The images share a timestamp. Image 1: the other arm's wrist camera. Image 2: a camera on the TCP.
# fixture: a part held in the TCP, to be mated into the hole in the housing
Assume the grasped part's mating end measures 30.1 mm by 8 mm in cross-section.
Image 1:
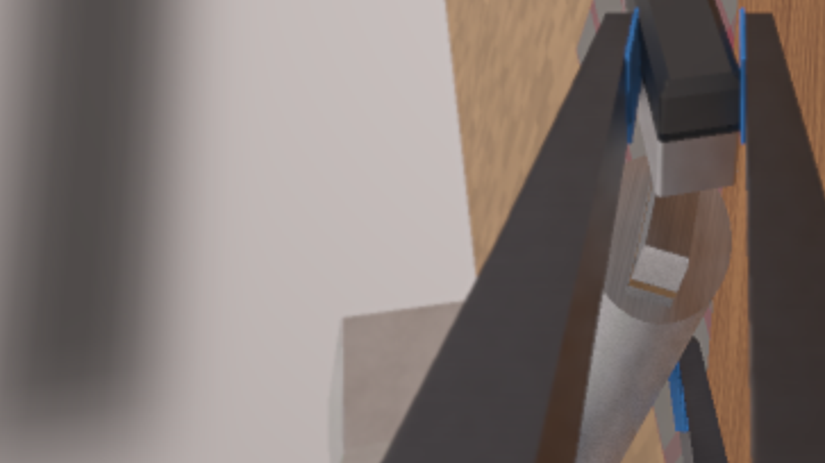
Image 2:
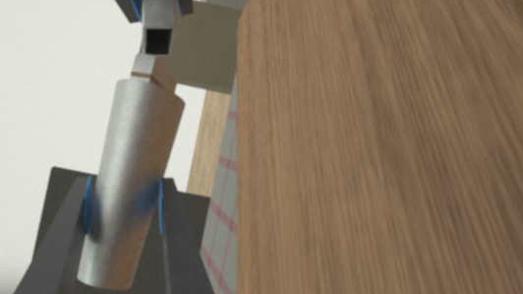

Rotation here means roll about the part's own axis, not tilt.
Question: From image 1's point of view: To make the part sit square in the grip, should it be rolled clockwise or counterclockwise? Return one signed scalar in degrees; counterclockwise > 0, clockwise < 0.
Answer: 20
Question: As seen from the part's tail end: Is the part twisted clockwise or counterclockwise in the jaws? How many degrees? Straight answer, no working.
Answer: counterclockwise, 20 degrees
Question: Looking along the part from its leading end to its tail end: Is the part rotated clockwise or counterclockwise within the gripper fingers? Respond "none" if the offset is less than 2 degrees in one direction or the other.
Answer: clockwise
